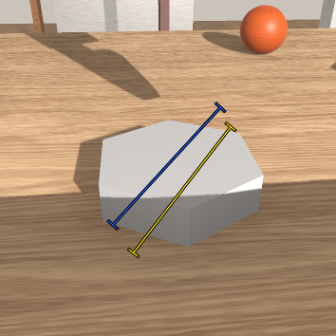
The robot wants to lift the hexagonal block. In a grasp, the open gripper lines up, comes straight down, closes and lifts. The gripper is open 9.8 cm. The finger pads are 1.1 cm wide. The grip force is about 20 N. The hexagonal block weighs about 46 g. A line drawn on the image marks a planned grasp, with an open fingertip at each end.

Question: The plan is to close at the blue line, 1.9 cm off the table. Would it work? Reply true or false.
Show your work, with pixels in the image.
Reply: Open fingertips: (112, 224) and (220, 107)
Way in: clear.
Between the pads: nothing. They close 0.3 cm short of it.
Answer: false
